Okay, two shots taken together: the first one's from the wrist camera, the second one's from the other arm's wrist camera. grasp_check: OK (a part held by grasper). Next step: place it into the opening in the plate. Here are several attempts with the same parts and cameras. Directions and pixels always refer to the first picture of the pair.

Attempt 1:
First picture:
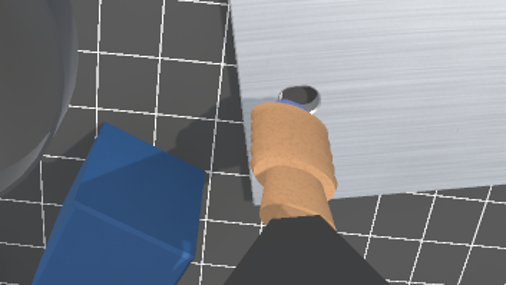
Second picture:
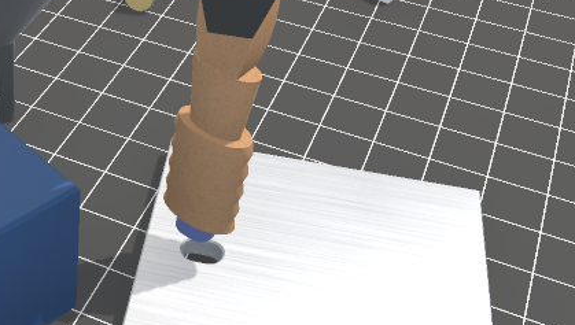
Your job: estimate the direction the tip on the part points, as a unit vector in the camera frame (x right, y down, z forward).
[-0.03, -0.54, 0.84]

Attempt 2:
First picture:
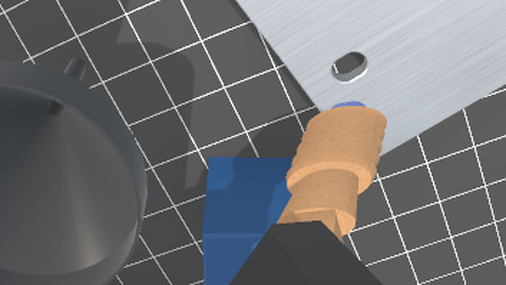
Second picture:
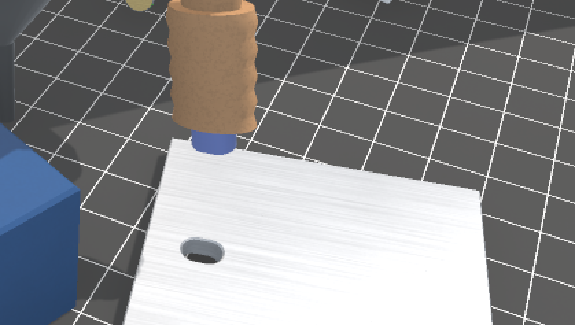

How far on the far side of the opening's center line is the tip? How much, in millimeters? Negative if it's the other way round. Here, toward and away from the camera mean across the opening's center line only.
-2.2

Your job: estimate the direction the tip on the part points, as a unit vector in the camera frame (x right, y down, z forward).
[0.21, -0.54, 0.81]

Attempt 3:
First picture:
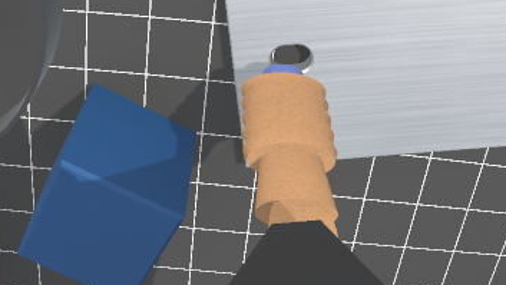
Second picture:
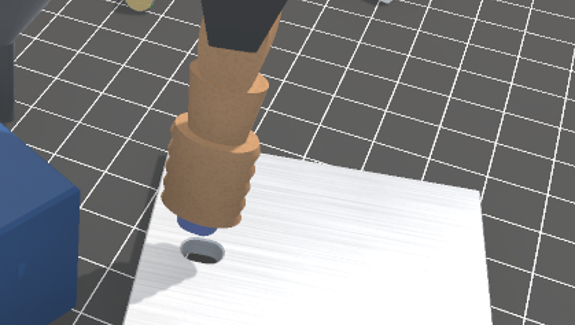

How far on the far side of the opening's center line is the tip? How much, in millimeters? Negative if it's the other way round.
0.1

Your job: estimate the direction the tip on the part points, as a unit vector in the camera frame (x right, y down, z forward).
[-0.06, -0.67, 0.74]

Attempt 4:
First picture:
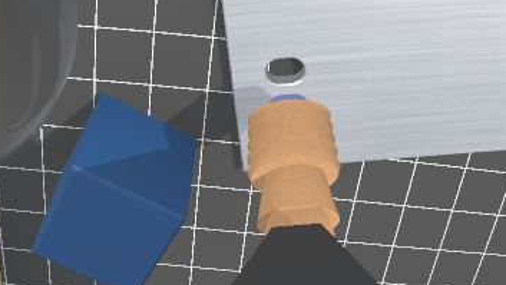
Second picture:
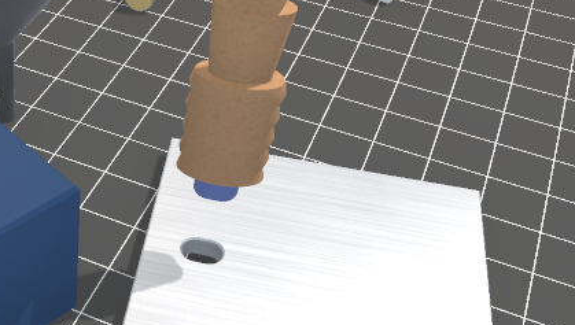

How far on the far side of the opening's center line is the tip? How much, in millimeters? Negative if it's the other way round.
0.0

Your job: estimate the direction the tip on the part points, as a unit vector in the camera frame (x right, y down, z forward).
[-0.03, -0.57, 0.82]

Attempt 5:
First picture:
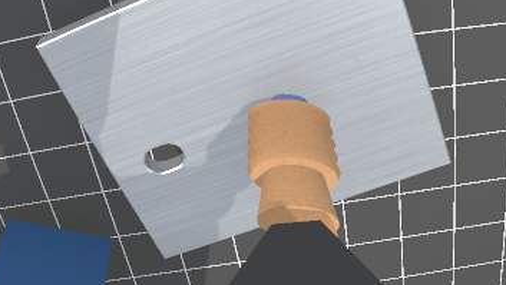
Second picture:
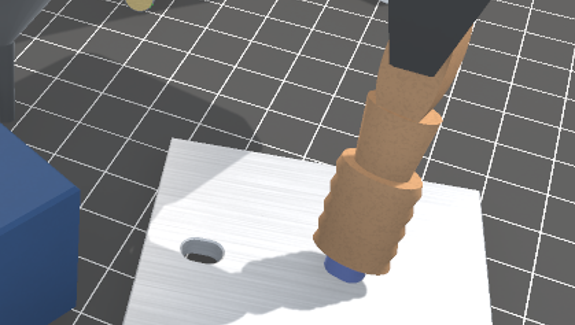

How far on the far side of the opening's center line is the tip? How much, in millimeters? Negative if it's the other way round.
-14.9

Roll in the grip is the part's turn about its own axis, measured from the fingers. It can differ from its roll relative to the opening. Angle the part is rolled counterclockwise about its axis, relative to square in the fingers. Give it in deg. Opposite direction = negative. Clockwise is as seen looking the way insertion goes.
-12

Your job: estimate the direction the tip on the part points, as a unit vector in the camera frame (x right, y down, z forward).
[-0.03, -0.57, 0.82]
